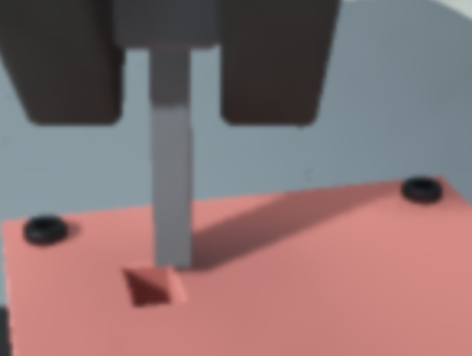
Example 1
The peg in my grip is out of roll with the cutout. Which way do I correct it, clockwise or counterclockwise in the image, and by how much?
Counterclockwise, by 14°.
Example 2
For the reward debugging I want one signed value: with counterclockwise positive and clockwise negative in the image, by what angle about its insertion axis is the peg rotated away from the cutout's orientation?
-14°
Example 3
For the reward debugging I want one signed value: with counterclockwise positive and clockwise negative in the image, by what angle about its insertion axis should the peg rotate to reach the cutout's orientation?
14°
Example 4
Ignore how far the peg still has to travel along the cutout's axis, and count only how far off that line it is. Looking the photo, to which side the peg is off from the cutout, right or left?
Right
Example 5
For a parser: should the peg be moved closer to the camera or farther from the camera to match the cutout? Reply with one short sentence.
It should be moved closer to the camera.
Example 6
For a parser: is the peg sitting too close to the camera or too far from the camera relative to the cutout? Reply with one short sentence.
It is too far from the camera.
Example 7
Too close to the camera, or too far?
Too far.
